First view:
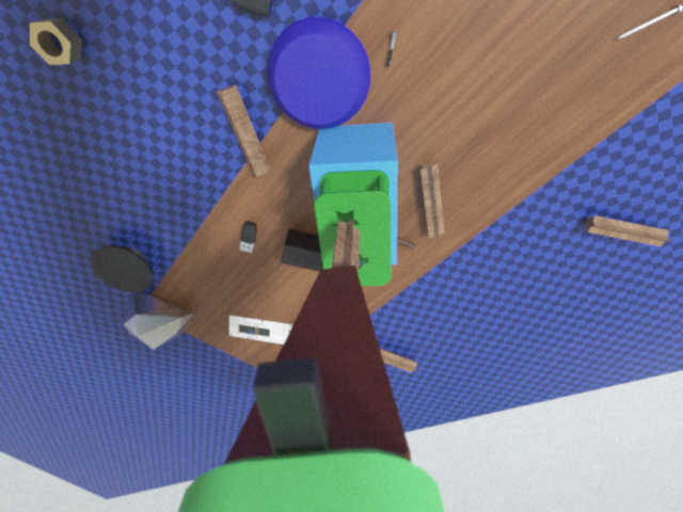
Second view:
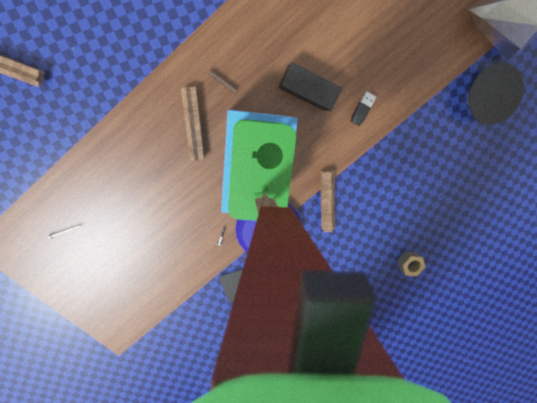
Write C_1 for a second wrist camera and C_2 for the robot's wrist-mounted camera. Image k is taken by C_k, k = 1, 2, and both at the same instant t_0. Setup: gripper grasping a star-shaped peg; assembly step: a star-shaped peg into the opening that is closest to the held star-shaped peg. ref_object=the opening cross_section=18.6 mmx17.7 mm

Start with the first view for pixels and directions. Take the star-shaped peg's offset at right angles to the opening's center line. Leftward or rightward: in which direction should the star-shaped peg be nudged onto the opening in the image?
Leftward
